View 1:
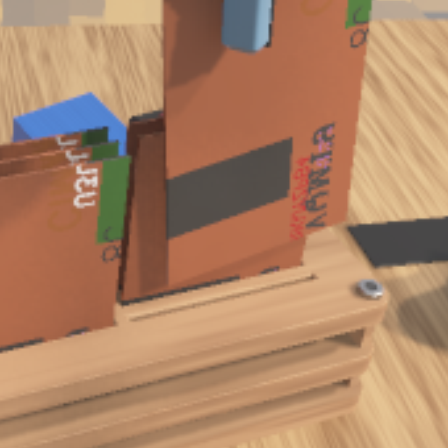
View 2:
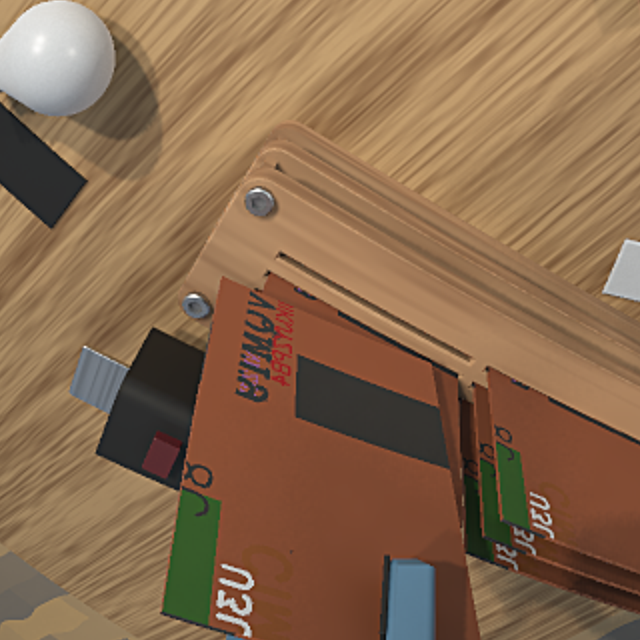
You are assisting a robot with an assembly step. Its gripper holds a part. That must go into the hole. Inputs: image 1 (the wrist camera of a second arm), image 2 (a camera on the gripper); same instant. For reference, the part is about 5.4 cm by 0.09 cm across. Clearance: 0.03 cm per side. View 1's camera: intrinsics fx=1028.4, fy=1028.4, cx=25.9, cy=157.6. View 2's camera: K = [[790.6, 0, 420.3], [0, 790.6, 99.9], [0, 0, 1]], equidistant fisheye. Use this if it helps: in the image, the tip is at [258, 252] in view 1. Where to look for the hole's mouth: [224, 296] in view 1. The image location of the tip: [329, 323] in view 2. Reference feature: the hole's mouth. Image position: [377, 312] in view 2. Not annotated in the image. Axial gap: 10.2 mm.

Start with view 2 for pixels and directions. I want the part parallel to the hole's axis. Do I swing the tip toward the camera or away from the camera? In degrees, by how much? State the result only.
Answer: away, 3°
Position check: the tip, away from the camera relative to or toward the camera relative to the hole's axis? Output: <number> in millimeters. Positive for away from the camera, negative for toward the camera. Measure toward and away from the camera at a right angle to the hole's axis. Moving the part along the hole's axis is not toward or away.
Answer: -1.2
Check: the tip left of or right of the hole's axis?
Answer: left
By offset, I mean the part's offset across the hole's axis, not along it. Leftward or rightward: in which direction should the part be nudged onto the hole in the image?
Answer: Rightward
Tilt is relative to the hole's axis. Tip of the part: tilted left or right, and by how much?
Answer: Left by 7°
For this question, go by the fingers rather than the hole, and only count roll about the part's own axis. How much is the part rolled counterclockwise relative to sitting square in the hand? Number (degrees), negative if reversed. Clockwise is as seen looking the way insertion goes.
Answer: -31
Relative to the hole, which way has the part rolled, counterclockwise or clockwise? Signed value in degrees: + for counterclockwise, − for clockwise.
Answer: 2
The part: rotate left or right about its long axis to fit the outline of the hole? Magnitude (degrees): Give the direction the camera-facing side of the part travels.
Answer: right, 2°
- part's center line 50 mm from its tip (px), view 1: [267, 94]
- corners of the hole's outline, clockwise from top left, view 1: [132, 315], [309, 274], [312, 278], [134, 319]
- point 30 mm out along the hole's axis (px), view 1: [240, 205]
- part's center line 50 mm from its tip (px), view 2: [331, 488]
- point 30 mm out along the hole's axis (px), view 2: [368, 388]
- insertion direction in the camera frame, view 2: [0.02, -0.30, 0.95]
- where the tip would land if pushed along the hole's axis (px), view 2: [334, 300]
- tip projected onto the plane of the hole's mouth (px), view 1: [252, 281]
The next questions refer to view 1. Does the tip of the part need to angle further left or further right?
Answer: Further left
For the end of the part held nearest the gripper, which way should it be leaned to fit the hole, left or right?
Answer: right
